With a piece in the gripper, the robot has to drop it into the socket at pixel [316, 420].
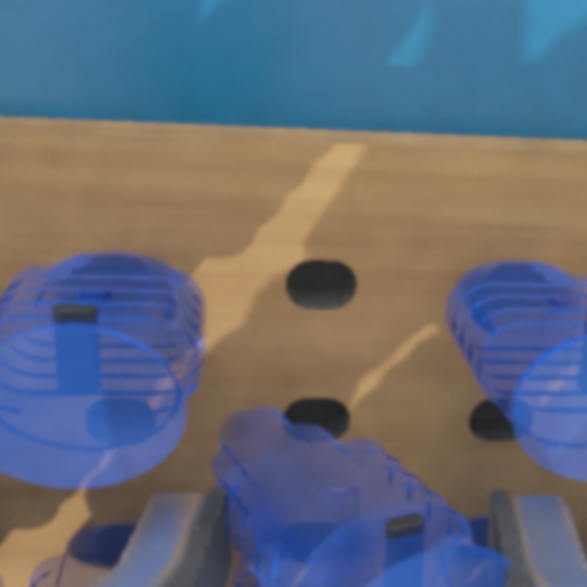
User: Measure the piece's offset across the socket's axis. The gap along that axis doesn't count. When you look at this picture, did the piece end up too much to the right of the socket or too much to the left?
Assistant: left

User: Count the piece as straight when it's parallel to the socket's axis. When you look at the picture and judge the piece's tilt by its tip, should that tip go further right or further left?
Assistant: The tip should go further right.

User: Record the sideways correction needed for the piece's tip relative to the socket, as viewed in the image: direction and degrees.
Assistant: Right, 20°

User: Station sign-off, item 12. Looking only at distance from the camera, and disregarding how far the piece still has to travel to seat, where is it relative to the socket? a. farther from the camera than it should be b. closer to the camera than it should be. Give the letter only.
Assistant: b

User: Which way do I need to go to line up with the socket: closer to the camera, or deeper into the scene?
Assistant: Deeper into the scene.
